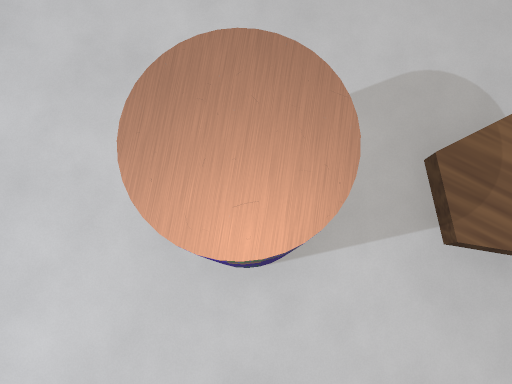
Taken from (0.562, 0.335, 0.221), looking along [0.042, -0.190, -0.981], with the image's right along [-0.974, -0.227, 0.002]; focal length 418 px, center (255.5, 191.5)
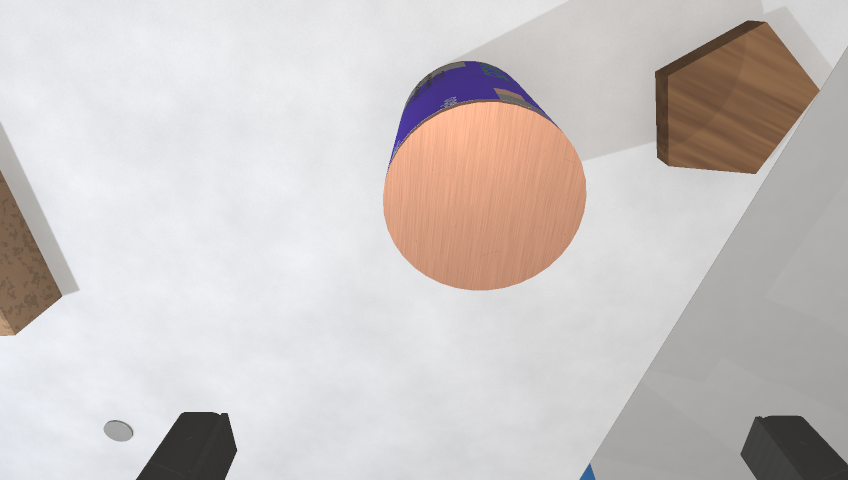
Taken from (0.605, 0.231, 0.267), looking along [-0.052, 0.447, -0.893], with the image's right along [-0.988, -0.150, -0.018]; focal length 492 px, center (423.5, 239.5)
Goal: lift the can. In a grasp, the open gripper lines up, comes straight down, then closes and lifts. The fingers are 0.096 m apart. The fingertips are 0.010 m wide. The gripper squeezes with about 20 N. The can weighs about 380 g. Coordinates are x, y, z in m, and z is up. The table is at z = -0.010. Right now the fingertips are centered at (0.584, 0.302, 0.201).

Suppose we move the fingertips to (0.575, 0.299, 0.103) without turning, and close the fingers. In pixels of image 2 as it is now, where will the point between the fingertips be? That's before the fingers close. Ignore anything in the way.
(485, 214)

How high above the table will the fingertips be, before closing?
0.113 m

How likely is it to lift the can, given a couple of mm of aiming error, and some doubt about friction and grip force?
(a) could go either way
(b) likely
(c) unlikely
c

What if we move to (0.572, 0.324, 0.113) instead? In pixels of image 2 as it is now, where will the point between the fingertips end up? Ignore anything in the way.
(482, 288)

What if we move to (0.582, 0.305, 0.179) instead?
(485, 366)

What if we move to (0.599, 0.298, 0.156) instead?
(417, 280)

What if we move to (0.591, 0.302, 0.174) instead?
(444, 339)
